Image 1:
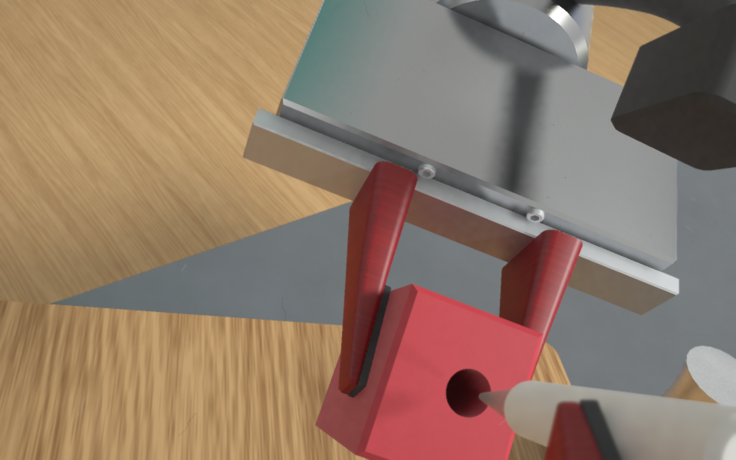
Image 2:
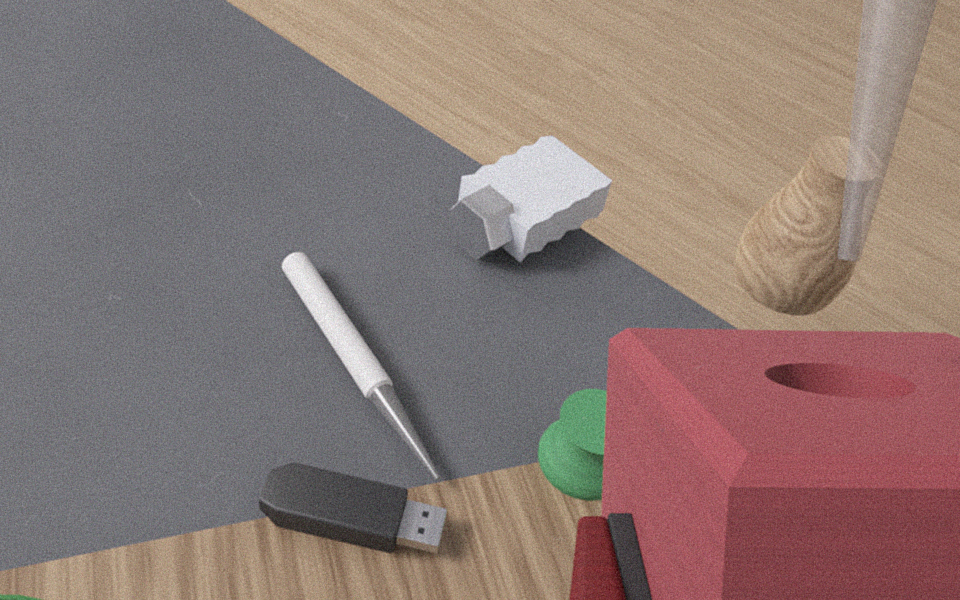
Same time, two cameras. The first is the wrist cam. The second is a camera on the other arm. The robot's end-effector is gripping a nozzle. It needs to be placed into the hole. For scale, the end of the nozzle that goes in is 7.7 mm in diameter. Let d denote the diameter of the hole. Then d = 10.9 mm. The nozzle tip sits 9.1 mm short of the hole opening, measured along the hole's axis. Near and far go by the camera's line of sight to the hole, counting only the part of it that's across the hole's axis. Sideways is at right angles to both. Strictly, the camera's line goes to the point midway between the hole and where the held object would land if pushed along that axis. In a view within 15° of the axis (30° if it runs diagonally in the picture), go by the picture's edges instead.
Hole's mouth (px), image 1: (468, 393)
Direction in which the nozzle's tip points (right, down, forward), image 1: [-0.07, 0.17, 0.98]
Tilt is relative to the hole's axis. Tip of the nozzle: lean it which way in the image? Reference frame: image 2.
Right
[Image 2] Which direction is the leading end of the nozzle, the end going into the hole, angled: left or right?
left
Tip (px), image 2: (848, 260)
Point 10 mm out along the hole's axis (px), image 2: (849, 249)
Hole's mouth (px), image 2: (838, 379)
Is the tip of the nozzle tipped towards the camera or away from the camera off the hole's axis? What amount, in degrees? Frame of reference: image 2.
Towards, 5°
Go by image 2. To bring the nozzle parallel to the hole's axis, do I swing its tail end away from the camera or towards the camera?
Towards
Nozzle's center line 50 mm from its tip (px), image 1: (560, 416)
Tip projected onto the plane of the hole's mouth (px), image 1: (467, 394)
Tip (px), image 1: (482, 396)
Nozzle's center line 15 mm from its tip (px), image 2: (888, 58)
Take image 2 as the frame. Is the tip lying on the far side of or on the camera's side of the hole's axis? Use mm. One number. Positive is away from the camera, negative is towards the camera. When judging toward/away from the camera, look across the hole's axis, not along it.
0.3
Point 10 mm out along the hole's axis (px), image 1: (484, 395)
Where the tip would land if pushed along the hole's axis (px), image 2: (838, 378)
